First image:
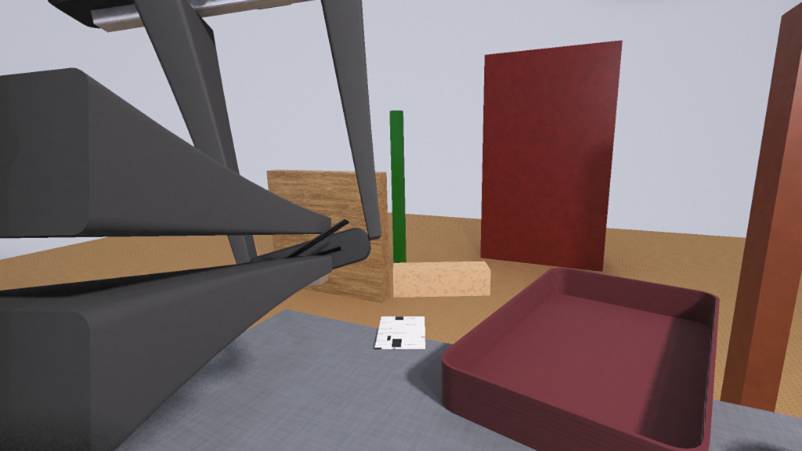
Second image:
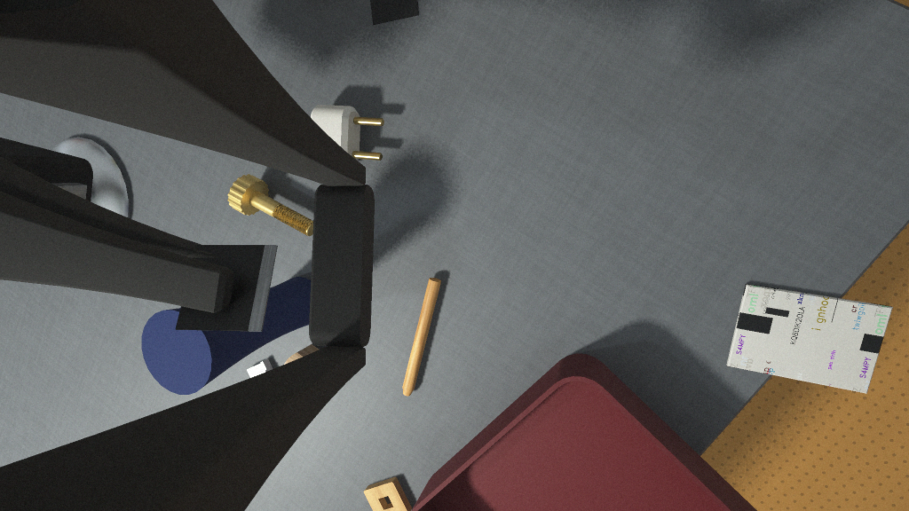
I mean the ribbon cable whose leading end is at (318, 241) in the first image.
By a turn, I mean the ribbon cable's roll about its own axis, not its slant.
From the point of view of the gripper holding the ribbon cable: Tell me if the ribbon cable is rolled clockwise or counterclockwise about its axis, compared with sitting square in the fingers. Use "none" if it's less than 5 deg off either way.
counterclockwise

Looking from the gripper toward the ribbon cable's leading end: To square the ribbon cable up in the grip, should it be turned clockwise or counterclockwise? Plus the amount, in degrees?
clockwise, 32 deg
